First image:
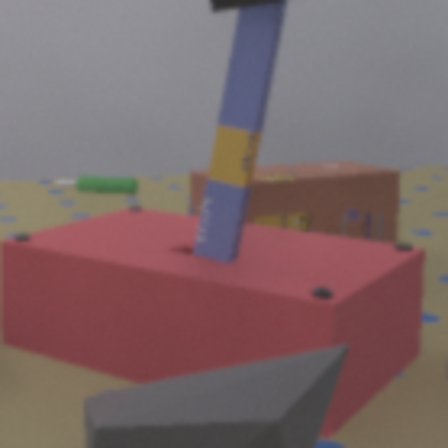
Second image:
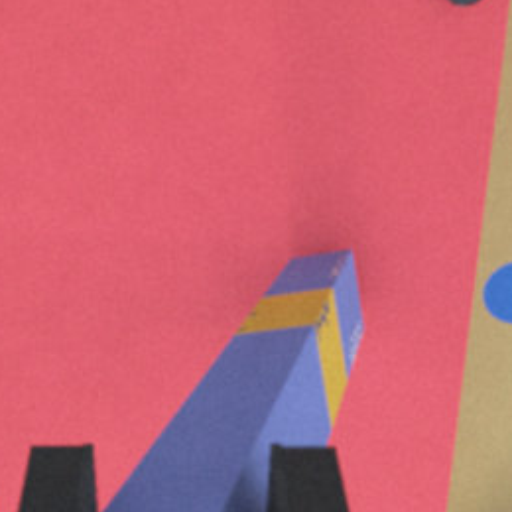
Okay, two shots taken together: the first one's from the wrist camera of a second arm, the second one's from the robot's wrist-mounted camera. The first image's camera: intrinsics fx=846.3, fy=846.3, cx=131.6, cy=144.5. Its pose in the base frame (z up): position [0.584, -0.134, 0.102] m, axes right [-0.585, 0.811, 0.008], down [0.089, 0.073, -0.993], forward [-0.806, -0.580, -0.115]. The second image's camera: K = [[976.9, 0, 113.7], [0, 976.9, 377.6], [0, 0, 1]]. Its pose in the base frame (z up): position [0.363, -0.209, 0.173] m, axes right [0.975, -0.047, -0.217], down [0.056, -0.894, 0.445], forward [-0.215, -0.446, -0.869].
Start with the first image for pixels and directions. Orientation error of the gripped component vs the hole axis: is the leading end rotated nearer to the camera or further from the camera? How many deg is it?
Nearer, 1 degree
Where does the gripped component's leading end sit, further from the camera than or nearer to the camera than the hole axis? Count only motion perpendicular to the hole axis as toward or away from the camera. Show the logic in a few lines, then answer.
The first image: leading end at (215, 256), hole at (192, 250)
The second image: leading end at (327, 293), hole at (272, 366)
Let g be the gap along the axis, d the offset away from the first image's camera, and s the offset to the right in the first image
s ≈ 7.1 mm
In the first image it looks -1.8 mm out along the axis: 0.97 g + 0.24 d = -1.8
In the second image it looks 6.0 mm across the axis (right is positive): -0.79 d - 0.62 s = 6.0
Solving: g = 1.4 mm, d = -13.2 mm
So: Nearer
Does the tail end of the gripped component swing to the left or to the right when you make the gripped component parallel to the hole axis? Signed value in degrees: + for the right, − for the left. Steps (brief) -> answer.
Leading end at (215, 256)
50 mm back along its center line: (245, 97)
If it were straight, that would be at (218, 94)
The difference has a component of 27.4 px to the right
At about 3.33 px/mm, that's 27.4 / 3.33 = 8.2 mm
Its tail end leans asin(8.2 / 50) = 9° that way, so its leading end points to the left
So: -9
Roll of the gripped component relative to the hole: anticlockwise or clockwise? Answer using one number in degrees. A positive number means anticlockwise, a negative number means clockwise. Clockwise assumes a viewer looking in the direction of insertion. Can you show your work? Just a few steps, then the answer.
Across its leading end, its midline runs from (197, 252) to (233, 261)
Matched to the hole, that would run from (199, 251) to (231, 262)
So it's rolled about 12° anticlockwise
So: 12
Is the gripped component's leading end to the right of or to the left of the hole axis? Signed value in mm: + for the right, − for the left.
7.1
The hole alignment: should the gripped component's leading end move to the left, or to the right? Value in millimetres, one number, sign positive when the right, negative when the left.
-7.1
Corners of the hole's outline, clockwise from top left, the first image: (169, 250), (184, 245), (216, 250), (202, 256)
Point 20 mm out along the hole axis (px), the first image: (193, 189)
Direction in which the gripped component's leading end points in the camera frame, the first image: [-0.17, 0.98, 0.11]
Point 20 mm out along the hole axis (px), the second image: (260, 430)
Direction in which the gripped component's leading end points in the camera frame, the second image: [0.32, -0.31, 0.90]
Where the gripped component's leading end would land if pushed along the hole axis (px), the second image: (328, 289)
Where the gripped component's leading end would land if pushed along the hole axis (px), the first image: (215, 261)
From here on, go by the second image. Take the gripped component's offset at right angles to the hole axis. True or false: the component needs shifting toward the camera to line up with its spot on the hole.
False
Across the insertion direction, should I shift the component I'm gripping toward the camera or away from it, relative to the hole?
I should shift it away from the camera.
